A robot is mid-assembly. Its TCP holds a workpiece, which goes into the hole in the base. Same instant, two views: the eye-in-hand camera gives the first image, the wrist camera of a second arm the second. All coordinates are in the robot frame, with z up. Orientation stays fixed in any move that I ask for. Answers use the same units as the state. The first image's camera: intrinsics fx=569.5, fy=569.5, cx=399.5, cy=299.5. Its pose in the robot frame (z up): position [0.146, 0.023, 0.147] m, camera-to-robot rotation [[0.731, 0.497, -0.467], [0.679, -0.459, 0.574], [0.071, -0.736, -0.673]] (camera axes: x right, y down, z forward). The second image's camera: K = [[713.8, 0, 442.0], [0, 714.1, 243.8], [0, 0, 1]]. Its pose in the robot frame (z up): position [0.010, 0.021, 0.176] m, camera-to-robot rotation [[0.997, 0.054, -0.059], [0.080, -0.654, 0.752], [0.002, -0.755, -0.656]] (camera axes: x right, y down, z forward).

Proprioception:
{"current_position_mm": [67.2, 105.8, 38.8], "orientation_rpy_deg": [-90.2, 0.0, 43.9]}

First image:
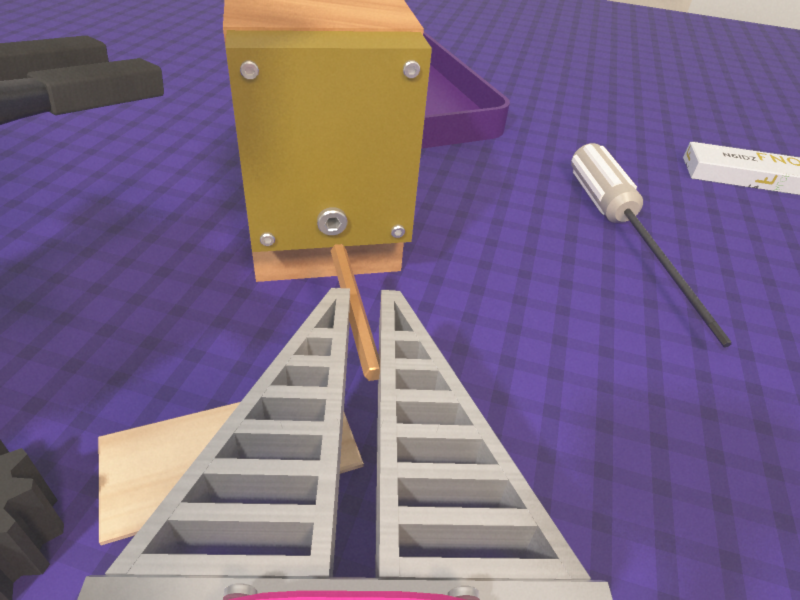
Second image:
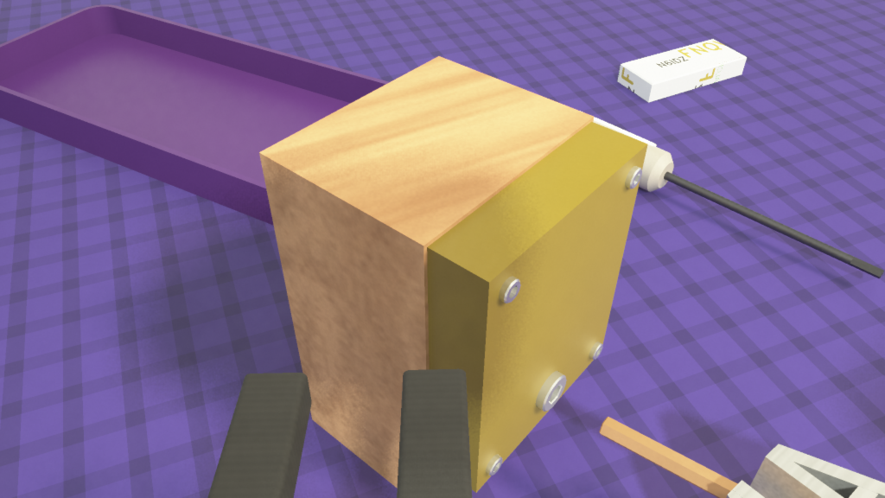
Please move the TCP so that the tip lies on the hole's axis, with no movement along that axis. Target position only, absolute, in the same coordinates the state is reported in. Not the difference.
[67.1, 105.6, 39.5]
